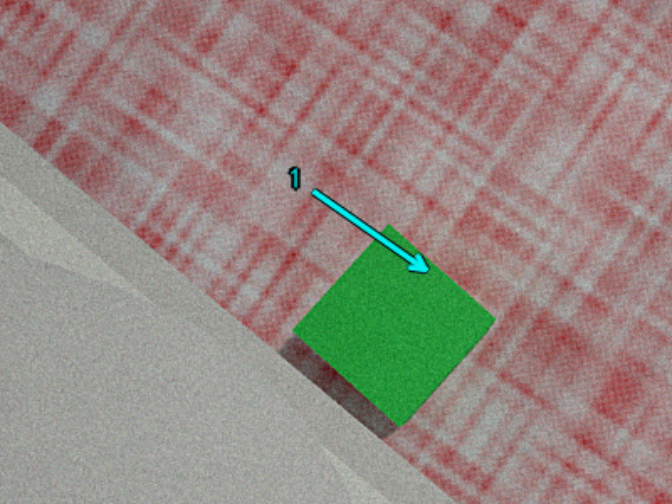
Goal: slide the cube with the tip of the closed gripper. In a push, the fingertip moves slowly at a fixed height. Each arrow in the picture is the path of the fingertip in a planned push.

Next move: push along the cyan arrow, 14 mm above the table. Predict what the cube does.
It slides, and turns clockwise by about 25° (seen from above).

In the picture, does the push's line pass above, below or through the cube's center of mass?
Above it

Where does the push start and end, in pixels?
From (314, 192) to (425, 269)
